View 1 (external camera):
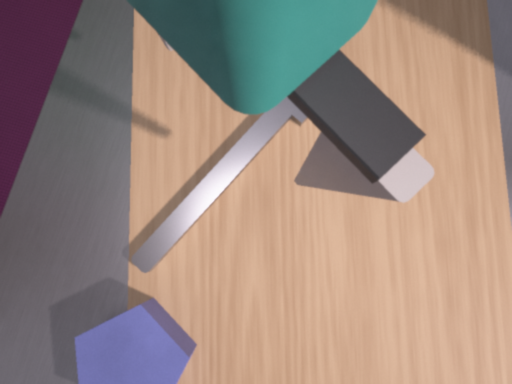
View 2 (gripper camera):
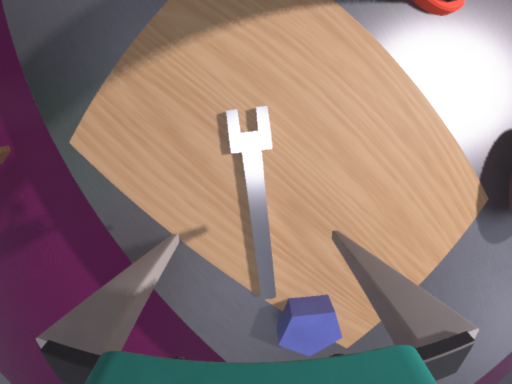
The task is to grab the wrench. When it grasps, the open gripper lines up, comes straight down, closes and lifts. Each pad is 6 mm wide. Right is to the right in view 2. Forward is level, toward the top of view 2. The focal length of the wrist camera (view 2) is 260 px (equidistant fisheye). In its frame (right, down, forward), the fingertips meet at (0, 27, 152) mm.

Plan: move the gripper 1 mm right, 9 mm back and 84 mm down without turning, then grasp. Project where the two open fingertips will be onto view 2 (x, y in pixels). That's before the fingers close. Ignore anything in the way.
(205, 208) and (306, 206)

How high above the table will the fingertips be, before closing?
5 mm

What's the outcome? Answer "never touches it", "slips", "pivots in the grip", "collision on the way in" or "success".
success
